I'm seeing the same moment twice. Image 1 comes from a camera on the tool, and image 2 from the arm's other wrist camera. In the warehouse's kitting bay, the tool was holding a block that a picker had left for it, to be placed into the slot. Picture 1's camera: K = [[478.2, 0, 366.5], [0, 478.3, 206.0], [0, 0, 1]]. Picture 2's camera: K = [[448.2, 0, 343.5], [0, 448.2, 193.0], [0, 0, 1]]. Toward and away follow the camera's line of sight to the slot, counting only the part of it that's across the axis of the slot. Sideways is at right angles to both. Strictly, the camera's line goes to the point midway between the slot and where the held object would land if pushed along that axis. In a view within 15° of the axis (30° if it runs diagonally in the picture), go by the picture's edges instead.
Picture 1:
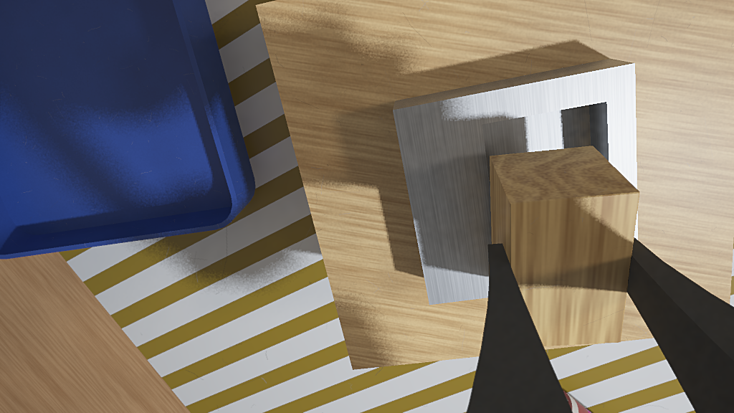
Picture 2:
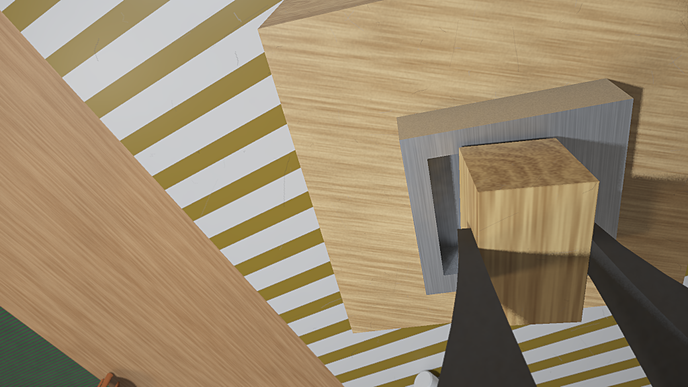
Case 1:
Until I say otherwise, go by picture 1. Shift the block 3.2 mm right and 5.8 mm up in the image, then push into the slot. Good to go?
No. Swing the block's back end 6 degrees up in the image, pivoting on its leading end. Roll it 5 degrees counterclockwise, as seen from its back end. Then make that move, and slide it straight in.
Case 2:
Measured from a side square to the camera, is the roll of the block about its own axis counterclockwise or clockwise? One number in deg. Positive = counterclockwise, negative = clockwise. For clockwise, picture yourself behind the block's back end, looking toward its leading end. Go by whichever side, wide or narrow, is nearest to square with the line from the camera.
-24
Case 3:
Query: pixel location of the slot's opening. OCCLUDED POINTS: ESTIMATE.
(549, 194)
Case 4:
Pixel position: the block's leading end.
(538, 218)
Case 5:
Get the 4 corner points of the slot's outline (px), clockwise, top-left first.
(482, 124), (606, 101), (612, 259), (500, 274)
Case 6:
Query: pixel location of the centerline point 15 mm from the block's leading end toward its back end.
(553, 247)
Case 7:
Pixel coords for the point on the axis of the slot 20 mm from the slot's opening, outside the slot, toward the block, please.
(571, 222)
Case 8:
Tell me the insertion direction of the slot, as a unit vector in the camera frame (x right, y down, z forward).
[0.10, -0.36, 0.93]
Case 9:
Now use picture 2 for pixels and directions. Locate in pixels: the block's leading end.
(504, 206)
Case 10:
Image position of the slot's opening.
(487, 214)
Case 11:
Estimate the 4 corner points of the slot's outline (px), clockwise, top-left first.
(427, 158), (541, 139), (540, 263), (443, 275)
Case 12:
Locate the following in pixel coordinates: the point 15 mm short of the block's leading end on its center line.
(518, 233)
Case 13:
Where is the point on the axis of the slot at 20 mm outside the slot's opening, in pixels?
(503, 257)
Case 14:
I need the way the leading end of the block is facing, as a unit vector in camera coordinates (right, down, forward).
[0.07, -0.45, 0.89]
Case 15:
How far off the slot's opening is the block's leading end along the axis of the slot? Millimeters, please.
3.8 mm
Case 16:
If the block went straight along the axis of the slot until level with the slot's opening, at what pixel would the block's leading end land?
(501, 199)
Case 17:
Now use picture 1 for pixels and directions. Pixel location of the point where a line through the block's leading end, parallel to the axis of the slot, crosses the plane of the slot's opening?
(535, 213)
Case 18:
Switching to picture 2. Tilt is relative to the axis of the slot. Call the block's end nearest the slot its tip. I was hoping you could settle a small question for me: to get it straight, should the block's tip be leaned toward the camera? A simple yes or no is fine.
Yes
